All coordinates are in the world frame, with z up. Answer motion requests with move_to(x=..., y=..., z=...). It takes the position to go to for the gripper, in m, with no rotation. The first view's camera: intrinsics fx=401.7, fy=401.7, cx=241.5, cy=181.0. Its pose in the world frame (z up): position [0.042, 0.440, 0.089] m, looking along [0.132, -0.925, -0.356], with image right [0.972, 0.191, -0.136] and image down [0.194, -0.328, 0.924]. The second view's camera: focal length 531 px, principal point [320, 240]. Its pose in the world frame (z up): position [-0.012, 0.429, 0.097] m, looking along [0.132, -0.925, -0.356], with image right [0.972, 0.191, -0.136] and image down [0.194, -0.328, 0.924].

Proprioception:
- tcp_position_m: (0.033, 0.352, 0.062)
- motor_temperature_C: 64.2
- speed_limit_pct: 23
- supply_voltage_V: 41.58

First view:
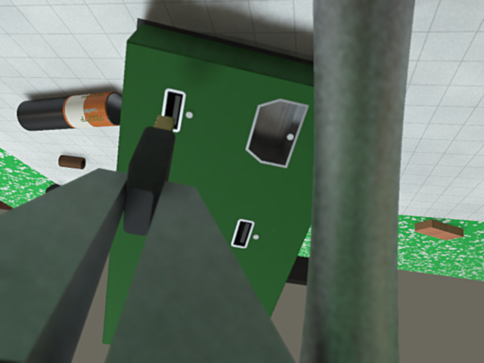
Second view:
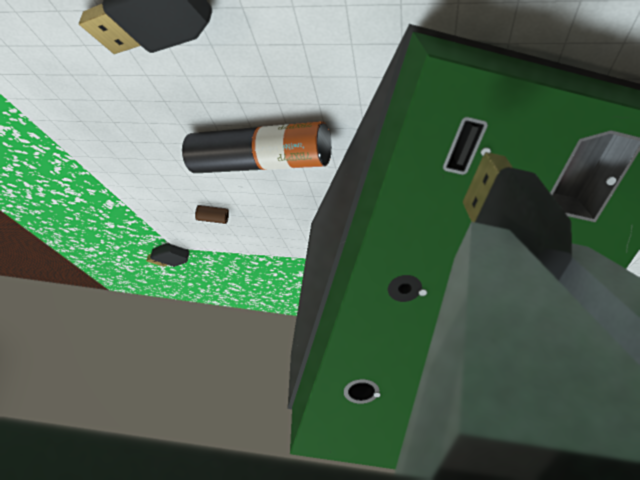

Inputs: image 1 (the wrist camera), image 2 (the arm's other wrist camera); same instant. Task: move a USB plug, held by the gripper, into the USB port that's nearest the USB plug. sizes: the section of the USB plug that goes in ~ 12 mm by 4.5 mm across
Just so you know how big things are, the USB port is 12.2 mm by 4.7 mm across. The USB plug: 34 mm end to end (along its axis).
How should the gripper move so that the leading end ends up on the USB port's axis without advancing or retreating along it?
move_to(x=0.033, y=0.352, z=0.062)
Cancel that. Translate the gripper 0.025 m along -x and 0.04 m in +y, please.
move_to(x=0.008, y=0.392, z=0.062)
